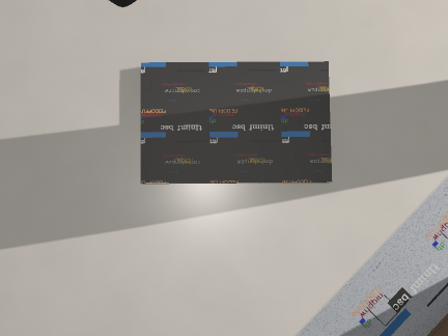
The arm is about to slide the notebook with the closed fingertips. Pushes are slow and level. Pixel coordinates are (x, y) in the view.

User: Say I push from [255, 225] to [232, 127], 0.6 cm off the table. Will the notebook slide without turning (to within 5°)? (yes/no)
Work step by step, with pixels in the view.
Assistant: In the view, it goes mostly up.
The center of mass is at [234, 122].
The push's line passes through the center of mass.
Pushing up, through the center of mass, slides it with almost no turn.
Answer: yes
